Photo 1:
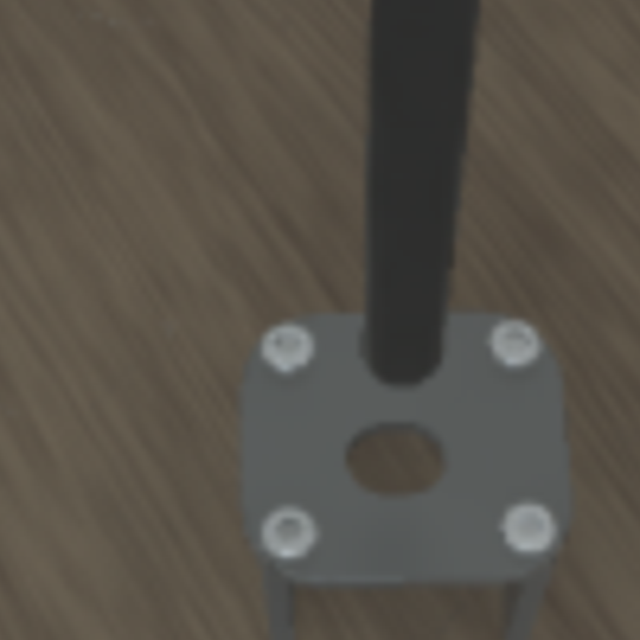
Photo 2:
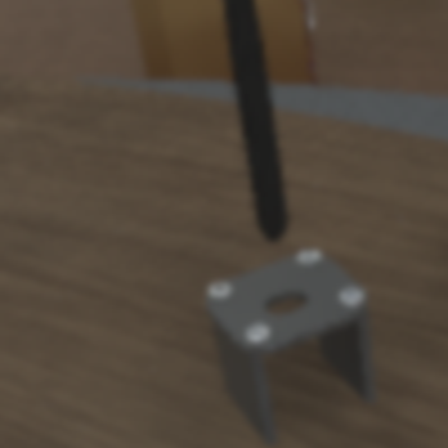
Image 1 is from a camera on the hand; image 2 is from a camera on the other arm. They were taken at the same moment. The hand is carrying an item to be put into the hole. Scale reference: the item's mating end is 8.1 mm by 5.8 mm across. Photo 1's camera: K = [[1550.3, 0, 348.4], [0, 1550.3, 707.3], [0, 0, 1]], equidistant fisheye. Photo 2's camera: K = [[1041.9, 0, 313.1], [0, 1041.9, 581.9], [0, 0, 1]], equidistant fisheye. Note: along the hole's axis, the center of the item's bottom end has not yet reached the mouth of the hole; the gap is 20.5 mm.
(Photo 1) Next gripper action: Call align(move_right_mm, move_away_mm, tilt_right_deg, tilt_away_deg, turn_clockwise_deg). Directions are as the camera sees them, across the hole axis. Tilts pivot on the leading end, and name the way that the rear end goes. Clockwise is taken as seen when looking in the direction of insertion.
align(0.0, 0.0, 0, 0, 0)
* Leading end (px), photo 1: (401, 373)
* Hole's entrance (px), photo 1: (396, 458)
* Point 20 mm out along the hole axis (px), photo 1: (401, 375)
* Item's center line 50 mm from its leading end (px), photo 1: (421, 59)
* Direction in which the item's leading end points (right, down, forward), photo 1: [0.00, 0.28, 0.96]
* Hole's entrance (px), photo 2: (285, 303)
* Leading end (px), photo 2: (275, 237)
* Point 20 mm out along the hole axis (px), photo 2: (275, 239)
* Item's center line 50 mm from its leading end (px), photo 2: (247, 54)
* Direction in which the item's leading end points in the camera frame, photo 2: [0.11, 0.63, 0.77]
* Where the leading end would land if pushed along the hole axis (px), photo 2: (285, 303)
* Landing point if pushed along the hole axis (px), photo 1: (396, 458)
